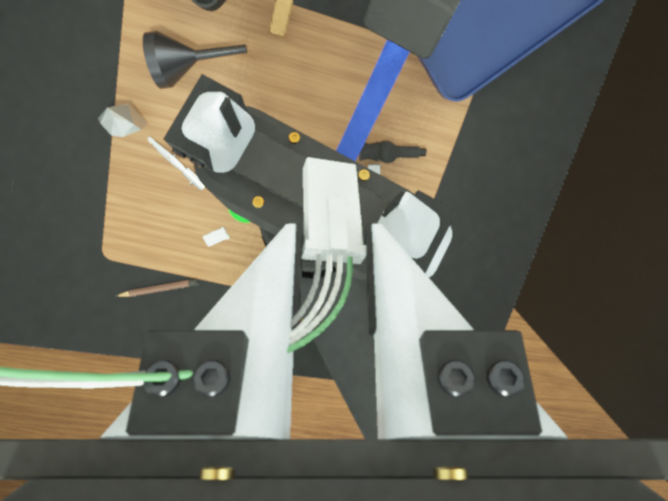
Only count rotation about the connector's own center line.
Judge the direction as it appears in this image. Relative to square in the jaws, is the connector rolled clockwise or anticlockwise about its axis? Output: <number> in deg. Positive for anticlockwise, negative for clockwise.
-16
